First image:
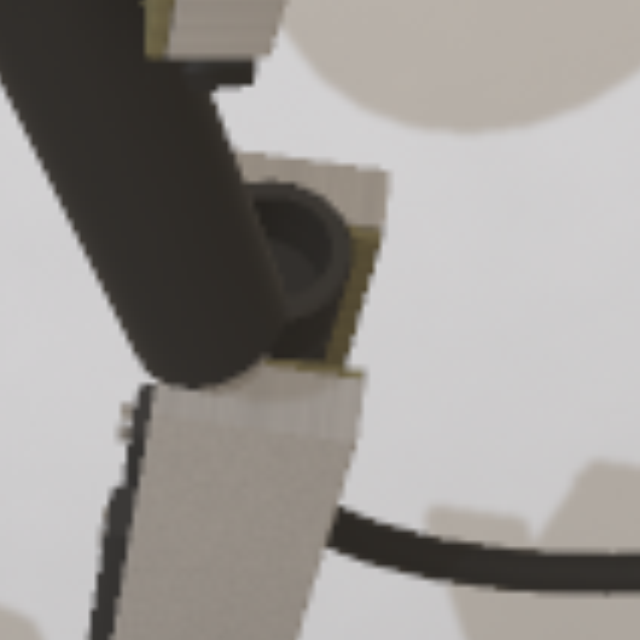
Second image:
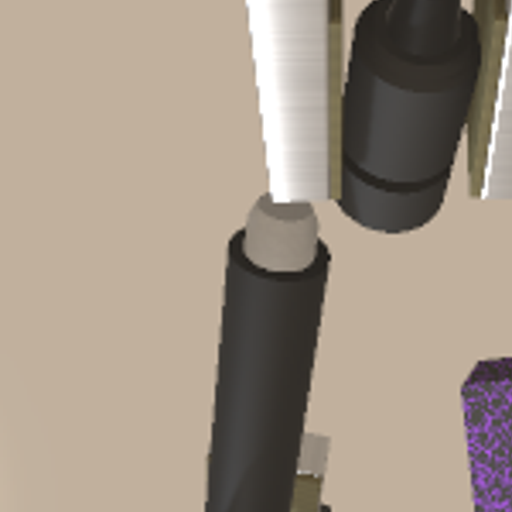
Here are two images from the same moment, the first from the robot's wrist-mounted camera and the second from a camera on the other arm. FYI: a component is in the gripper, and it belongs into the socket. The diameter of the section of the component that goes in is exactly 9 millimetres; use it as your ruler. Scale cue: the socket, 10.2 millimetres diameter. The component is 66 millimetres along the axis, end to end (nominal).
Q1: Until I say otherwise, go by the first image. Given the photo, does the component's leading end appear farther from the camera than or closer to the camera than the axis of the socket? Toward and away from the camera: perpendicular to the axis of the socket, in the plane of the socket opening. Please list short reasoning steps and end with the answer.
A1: The first image: tip at (225, 358), socket at (272, 247)
The second image: tip at (285, 205), socket at (387, 187)
Let g be the gap along the axis, d the offset away from the first image's camera, and s the offset to the right in the first image
s ≈ -1.8 mm
In the first image it looks -9.5 mm out along the axis: 0.58 g + 0.82 d + 0.01 s = -9.5
In the second image it looks 4.5 mm out along the axis: 0.66 g - 0.18 d - 0.72 s = 4.5
Solving: g = 1.4 mm, d = -12.6 mm
=> closer
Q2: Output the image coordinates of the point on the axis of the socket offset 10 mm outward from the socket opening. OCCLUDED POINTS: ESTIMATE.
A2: (290, 175)
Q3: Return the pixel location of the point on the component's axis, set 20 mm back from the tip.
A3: (165, 220)
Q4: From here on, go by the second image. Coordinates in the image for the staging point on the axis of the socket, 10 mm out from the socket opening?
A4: (375, 241)
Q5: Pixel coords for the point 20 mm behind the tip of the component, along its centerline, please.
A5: (268, 343)
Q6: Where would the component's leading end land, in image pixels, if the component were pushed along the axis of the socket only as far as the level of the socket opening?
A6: (285, 197)
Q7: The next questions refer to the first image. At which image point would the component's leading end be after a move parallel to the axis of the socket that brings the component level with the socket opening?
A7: (223, 367)
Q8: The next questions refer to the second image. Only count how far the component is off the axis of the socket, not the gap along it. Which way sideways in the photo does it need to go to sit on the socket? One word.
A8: right
